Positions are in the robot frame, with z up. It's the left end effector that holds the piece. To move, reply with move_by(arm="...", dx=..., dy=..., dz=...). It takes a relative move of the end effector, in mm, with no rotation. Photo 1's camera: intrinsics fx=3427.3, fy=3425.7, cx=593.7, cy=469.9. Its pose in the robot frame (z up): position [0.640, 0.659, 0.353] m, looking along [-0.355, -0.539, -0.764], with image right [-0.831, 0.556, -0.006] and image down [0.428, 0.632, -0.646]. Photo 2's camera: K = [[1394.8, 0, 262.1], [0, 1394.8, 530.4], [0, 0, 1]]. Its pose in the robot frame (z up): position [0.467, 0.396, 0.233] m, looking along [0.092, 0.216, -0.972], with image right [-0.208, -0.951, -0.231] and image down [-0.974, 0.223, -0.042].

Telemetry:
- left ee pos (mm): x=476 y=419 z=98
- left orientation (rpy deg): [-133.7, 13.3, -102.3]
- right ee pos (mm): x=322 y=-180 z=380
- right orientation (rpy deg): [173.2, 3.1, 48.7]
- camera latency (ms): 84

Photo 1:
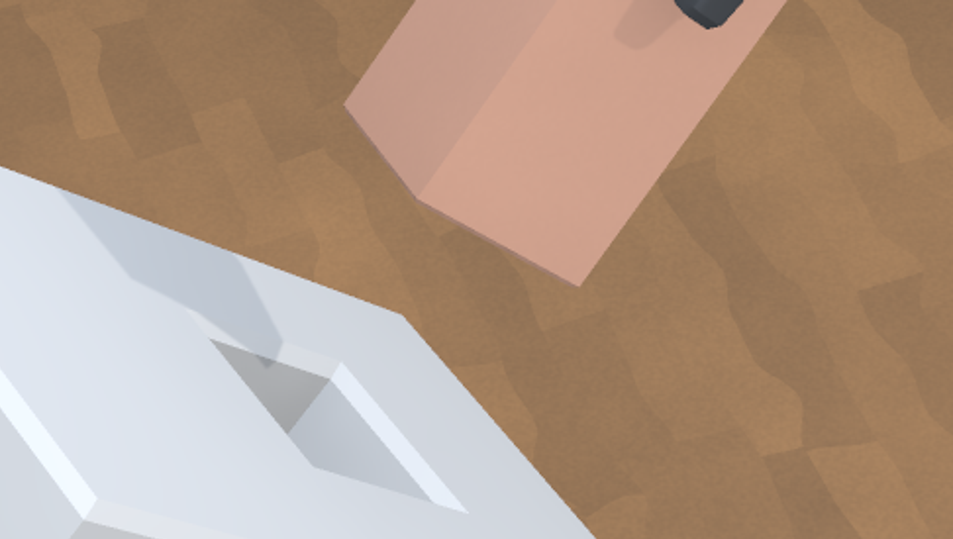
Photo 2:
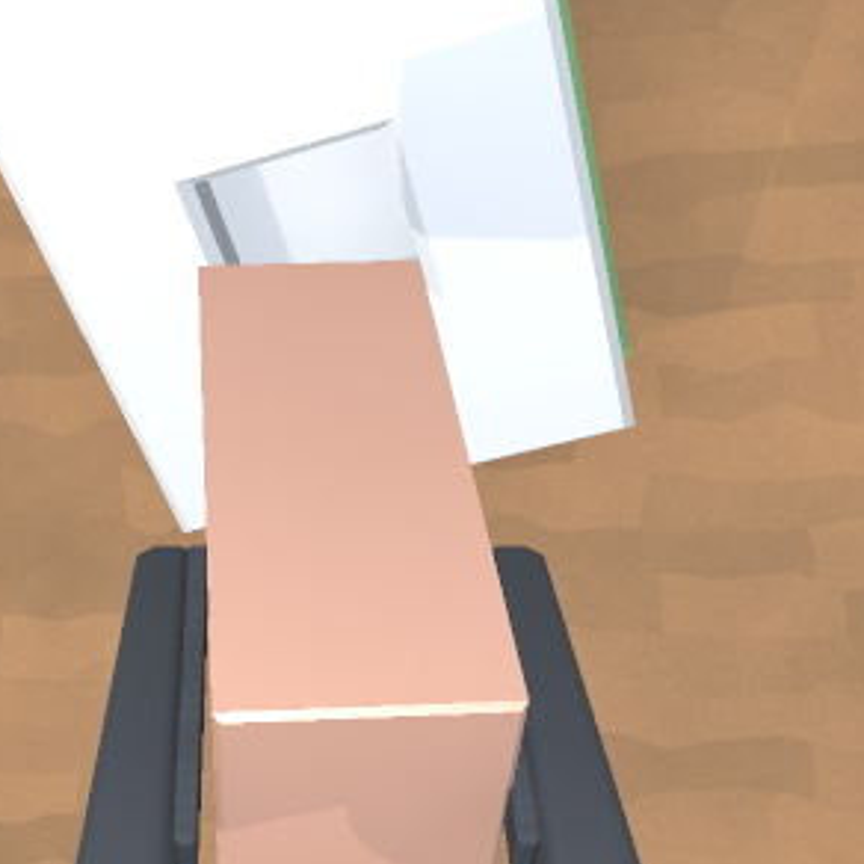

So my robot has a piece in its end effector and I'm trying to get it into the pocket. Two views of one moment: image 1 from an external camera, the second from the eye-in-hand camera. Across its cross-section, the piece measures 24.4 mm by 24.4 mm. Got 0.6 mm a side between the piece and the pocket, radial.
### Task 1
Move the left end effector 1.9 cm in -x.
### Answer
move_by(arm="left", dx=-19, dy=0, dz=0)
